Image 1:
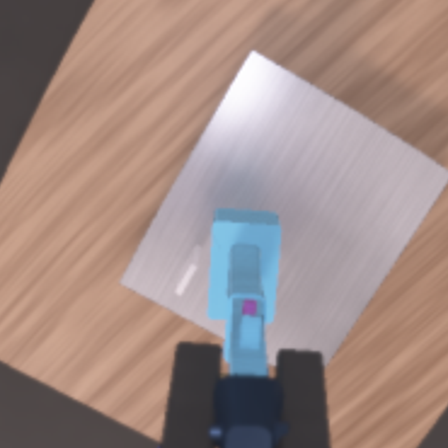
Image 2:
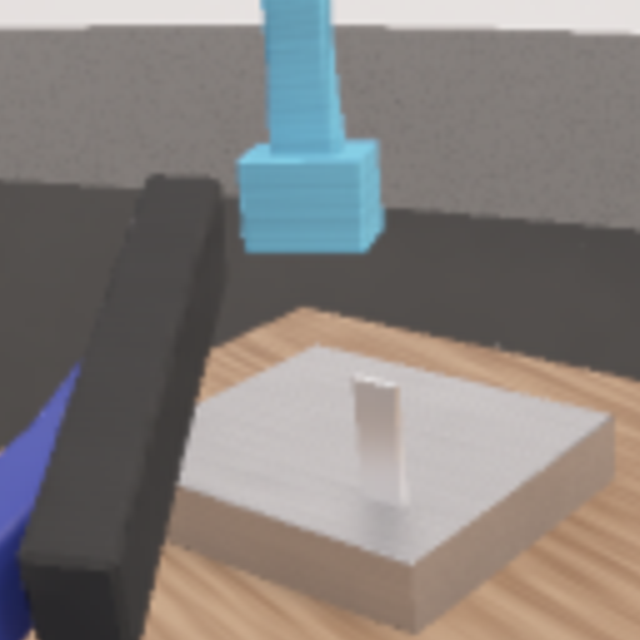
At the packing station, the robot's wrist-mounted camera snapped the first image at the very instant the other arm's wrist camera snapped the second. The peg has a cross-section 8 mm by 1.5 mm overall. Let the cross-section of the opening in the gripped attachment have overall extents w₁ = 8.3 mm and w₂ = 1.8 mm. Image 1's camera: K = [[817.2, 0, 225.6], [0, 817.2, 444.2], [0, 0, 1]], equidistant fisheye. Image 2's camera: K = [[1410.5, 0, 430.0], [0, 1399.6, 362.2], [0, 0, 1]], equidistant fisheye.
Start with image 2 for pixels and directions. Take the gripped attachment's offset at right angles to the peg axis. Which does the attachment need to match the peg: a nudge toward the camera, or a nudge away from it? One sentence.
It needs a nudge toward the camera.
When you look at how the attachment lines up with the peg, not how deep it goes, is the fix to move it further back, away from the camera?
No
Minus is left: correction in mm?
7.7 mm
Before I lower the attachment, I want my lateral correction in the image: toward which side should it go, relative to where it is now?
The right.
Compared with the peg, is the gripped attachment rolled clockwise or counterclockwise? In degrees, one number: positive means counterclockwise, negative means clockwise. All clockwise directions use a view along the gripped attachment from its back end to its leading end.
26
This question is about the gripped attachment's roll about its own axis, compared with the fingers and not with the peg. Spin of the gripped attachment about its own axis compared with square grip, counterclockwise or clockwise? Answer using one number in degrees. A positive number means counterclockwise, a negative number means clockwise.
0
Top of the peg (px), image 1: (185, 279)
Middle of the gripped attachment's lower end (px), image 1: (243, 255)
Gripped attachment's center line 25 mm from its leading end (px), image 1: (244, 288)
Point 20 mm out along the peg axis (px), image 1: (180, 305)
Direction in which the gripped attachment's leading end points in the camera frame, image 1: [0.01, -0.45, 0.89]
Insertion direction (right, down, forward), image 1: [0.01, -0.45, 0.89]
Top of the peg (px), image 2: (375, 381)
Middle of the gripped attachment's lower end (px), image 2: (314, 239)
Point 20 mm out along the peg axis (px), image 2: (366, 256)
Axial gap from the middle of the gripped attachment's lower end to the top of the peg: 18.6 mm
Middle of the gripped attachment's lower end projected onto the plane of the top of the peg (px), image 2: (324, 349)
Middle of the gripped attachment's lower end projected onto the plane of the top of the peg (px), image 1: (242, 236)
